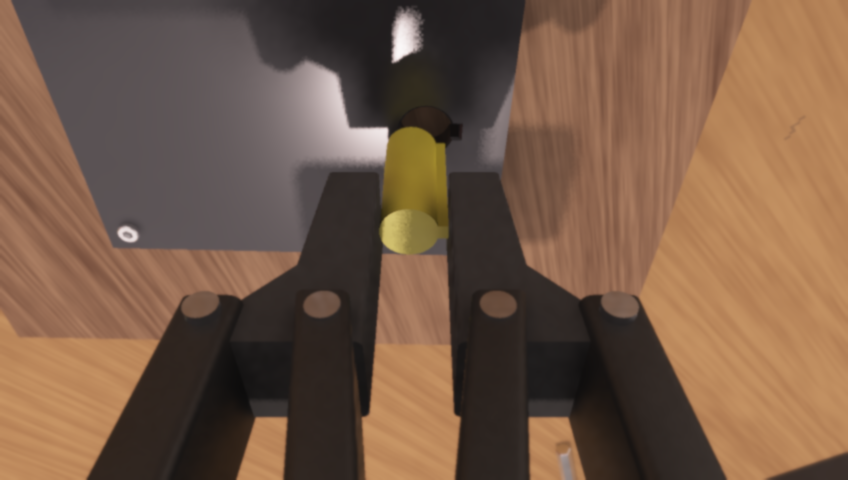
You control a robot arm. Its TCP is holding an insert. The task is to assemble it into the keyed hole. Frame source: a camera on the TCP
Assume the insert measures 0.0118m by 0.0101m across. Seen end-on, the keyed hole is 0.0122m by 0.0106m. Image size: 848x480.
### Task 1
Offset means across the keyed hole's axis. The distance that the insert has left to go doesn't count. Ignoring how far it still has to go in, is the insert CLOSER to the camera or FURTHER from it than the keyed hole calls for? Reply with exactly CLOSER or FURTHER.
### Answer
FURTHER
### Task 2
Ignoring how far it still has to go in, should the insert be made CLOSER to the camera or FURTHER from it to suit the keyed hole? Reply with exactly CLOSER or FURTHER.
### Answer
CLOSER
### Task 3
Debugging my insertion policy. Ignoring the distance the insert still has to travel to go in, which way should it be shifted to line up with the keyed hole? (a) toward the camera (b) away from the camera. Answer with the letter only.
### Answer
a
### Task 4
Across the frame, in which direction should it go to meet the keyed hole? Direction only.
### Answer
right
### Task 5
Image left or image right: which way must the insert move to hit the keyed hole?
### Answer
Image right
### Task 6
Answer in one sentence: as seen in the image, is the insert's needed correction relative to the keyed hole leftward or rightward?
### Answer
Its needed correction is rightward.
